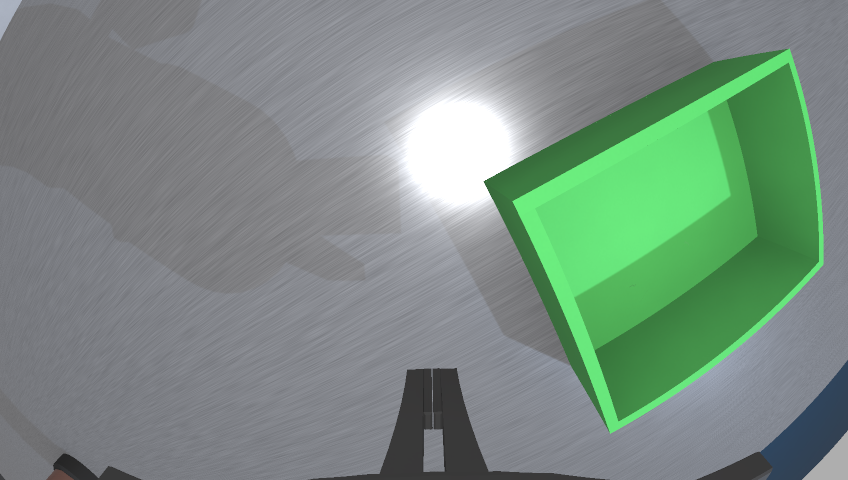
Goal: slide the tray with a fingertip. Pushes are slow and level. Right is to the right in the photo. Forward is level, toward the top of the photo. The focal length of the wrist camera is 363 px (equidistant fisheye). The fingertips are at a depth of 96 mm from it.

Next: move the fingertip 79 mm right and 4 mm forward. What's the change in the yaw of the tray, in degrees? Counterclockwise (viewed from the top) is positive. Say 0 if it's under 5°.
21

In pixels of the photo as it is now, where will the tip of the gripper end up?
(675, 344)

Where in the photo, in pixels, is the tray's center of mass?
(681, 222)

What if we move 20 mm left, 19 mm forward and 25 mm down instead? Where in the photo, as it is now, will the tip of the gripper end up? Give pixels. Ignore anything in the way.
(370, 281)

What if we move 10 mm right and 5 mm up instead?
(468, 386)

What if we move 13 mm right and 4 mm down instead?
(477, 367)

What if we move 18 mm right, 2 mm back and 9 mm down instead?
(489, 364)

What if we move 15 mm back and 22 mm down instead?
(430, 373)

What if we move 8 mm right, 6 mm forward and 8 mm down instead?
(460, 344)
